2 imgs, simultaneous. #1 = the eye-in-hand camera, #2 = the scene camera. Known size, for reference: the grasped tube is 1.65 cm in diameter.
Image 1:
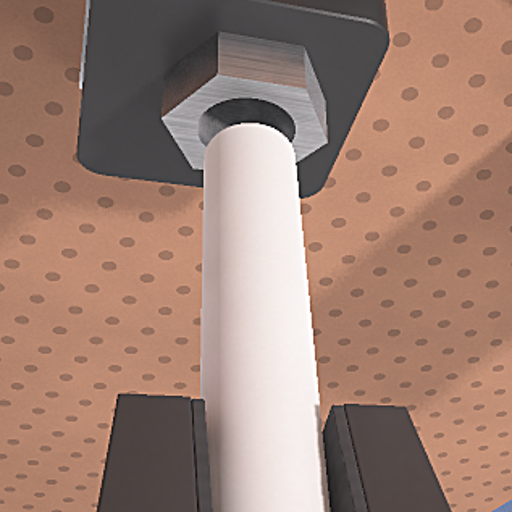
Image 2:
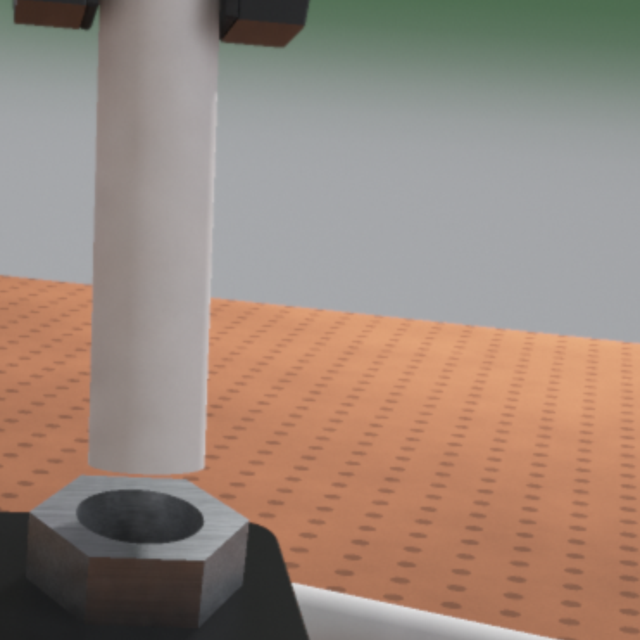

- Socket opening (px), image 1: (246, 130)
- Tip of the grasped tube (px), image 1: (249, 160)
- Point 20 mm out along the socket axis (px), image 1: (246, 218)
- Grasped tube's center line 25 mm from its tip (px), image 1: (253, 255)
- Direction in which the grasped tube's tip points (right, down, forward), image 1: [-0.11, -0.69, 0.72]
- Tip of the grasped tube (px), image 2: (146, 464)
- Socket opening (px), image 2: (140, 515)
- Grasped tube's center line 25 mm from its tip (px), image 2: (151, 288)
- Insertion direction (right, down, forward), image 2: [-0.08, 0.92, 0.38]
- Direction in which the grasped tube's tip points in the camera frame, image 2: [-0.03, 0.99, 0.15]
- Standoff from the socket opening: 7.6 mm
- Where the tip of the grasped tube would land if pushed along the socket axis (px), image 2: (142, 513)
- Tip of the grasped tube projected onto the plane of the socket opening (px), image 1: (249, 127)
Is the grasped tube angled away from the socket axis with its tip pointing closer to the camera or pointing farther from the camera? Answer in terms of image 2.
Closer
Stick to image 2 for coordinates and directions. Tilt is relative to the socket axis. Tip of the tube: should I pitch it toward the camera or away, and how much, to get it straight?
Away, 14°
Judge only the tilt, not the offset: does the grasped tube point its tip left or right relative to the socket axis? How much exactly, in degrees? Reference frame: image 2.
3 deg right
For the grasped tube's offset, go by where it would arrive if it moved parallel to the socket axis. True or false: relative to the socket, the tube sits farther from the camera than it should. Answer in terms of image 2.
True
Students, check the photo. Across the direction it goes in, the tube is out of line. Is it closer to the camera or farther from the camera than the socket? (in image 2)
Farther
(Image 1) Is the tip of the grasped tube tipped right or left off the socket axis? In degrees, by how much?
1 deg left
